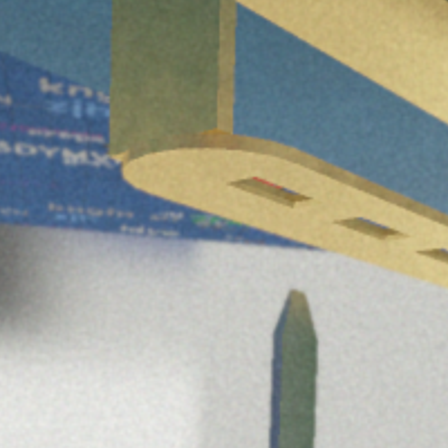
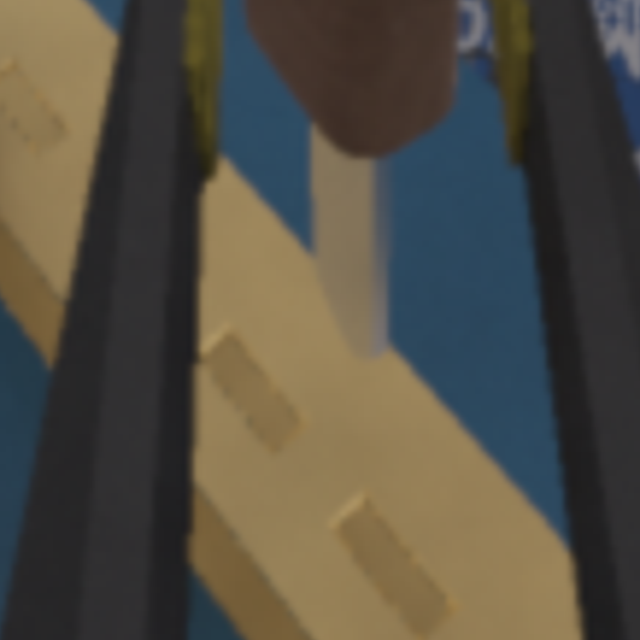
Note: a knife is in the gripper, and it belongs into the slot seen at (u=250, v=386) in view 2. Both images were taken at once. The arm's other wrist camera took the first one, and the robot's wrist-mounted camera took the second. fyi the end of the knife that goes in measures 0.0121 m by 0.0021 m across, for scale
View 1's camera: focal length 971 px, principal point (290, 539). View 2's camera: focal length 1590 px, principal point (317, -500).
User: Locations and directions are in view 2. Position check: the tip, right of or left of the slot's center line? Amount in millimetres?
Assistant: 12.6 mm right
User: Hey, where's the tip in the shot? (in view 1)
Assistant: (297, 290)
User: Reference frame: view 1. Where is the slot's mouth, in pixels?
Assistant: (373, 229)
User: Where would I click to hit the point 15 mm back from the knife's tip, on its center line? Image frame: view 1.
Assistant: (294, 378)
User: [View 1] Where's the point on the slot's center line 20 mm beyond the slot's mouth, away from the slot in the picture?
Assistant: (368, 346)
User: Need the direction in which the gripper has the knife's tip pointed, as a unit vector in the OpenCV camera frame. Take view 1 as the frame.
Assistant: [0.03, -1.00, -0.07]
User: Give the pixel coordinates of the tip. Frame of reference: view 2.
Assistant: (350, 343)
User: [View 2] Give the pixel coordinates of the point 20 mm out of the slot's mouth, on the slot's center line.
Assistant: (243, 309)
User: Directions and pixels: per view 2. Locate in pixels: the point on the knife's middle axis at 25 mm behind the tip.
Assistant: (349, 237)
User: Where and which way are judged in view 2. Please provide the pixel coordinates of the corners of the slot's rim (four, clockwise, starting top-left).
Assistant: (199, 354), (229, 328), (303, 420), (274, 448)
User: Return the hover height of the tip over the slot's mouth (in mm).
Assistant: 10.9
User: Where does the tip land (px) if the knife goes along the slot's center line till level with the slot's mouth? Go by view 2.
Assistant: (351, 384)
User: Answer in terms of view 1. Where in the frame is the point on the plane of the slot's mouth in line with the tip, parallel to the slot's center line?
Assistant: (299, 226)
